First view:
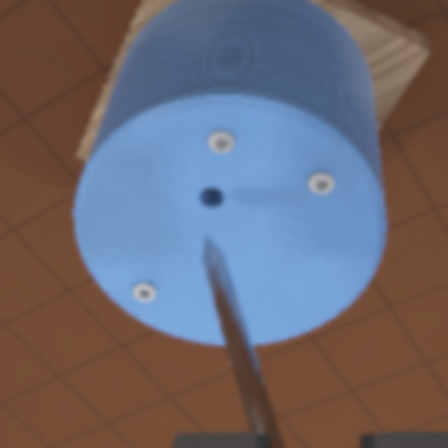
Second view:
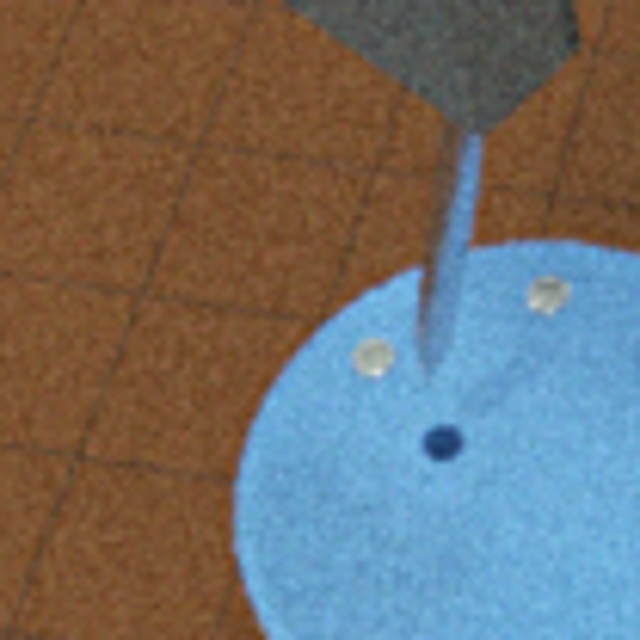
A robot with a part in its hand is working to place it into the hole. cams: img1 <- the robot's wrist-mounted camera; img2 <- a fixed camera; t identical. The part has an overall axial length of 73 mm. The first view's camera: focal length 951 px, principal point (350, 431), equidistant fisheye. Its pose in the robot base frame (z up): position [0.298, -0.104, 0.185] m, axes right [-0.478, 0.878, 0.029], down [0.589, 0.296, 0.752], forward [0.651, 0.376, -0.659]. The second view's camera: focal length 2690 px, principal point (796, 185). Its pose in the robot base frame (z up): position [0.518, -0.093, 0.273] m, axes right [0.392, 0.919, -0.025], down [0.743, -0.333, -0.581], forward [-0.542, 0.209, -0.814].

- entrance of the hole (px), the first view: (211, 197)
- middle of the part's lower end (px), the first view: (206, 236)
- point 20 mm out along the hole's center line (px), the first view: (200, 273)
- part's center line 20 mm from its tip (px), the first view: (232, 323)
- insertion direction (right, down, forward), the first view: [-0.03, -0.75, 0.66]
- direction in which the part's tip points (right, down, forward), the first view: [-0.29, -0.76, 0.58]
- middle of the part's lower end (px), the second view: (427, 381)
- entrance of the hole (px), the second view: (443, 442)
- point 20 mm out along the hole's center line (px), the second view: (413, 328)
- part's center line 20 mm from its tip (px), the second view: (448, 230)
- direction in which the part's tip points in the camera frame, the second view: [-0.19, 0.70, 0.69]
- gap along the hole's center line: 10.8 mm
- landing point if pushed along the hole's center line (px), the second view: (443, 441)
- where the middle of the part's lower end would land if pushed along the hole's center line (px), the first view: (212, 197)
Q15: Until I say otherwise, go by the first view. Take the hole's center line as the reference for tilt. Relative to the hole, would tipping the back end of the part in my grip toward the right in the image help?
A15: No
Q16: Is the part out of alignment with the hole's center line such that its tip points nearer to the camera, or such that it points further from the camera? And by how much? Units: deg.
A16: 0 degrees
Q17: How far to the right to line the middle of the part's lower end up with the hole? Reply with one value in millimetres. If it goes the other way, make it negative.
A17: -0.1
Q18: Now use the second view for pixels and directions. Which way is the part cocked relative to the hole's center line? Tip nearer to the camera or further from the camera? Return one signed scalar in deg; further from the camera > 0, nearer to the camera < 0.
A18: -6
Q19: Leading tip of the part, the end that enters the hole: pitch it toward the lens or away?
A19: Away
